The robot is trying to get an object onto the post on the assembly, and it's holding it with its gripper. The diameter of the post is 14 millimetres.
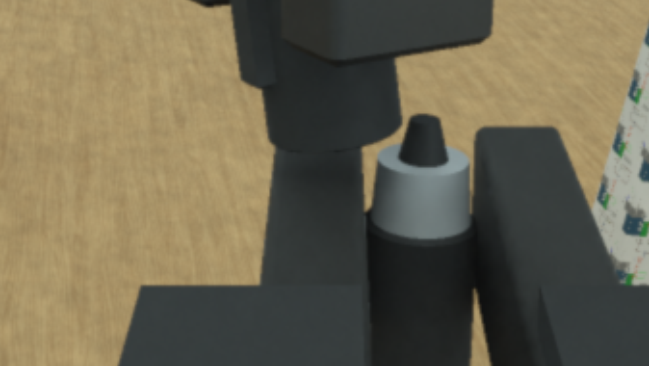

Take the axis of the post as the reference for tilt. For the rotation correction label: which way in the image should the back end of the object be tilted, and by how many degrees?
Right, 8.6°
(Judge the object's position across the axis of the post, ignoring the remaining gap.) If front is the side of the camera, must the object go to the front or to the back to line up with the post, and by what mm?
To the back, 10.3 mm.
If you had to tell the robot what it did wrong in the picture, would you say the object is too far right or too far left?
I'd say it's too far left.
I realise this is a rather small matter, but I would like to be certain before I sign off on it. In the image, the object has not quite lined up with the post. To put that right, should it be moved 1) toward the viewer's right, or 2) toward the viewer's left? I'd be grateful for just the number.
1
